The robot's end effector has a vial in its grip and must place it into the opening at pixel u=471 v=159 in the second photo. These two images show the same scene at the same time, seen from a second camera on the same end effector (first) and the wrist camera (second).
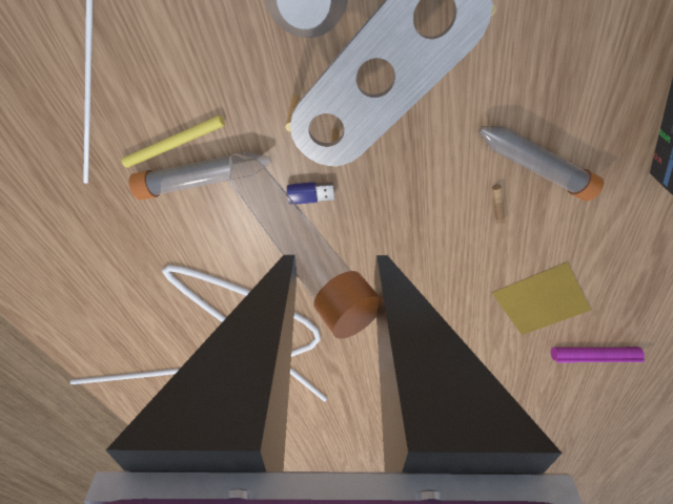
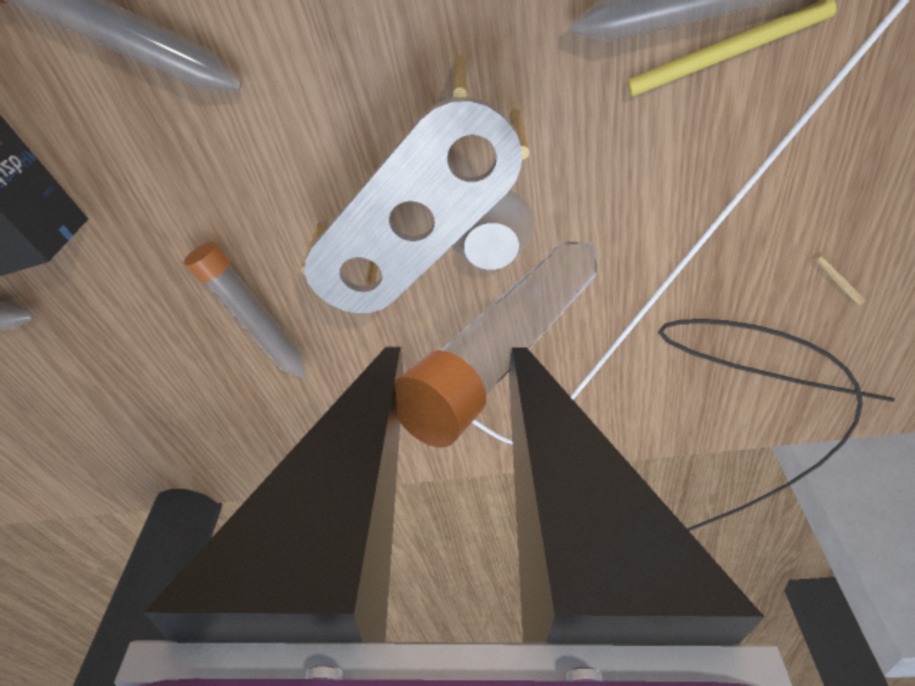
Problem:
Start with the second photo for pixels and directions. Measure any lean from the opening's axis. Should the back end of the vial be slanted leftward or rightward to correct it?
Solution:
It should be slanted rightward.
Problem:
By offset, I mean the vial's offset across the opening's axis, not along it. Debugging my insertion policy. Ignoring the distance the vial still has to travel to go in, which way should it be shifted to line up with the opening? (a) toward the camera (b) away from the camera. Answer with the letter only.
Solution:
a
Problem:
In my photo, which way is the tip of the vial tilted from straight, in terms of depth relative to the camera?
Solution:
Away from the camera
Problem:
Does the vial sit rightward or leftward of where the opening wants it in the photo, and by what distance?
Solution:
Rightward, 35 mm
